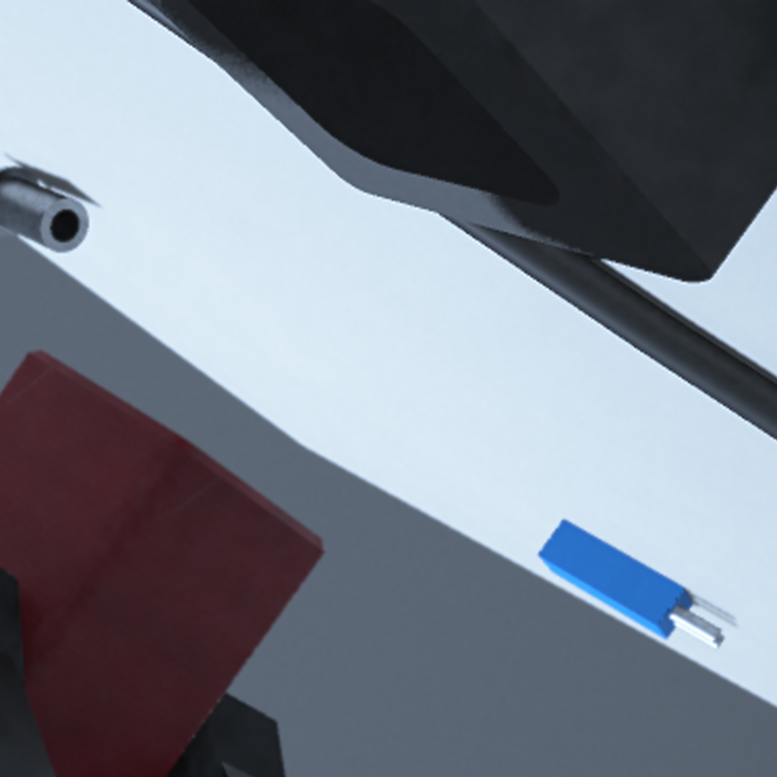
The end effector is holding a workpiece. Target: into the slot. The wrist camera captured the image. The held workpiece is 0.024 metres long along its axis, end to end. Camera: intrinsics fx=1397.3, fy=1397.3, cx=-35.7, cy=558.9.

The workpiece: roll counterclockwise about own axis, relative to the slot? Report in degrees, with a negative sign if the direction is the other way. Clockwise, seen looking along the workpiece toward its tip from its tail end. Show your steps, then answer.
Across its tip, its midline runs from (109, 399) to (262, 494)
Matched to the slot, that would run from (119, 406) to (250, 486)
So it's rolled about 8° clockwise
Answer: -8
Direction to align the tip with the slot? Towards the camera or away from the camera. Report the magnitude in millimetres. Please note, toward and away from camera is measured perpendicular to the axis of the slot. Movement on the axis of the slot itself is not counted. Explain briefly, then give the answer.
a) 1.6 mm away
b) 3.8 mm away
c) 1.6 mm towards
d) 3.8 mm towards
Tip at (180, 443), slot at (361, 87)
Gap along the axis ≈ 22.2 mm
Pushed straight in, it lands at (415, 97)
Its miss has a component of 21.2 px towards the camera
Scale that way ≈ 5.6 px/mm
Offset = 21.2 / 5.6 = 3.8 mm
Answer: b
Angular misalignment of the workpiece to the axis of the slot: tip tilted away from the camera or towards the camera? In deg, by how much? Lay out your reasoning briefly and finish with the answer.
Tip at (180, 443)
10 mm back along its center line: (78, 591)
If it were straight, that would be at (80, 591)
The difference has a component of 0.3 px towards the camera
At about 1.92 px/mm, that's 0.3 / 1.92 = 0.2 mm
Its tail end leans asin(0.2 / 10) = 1° that way, so its tip points away from the camera
Answer: 1° away
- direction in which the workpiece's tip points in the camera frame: [0.56, -0.82, -0.12]
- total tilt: 1°
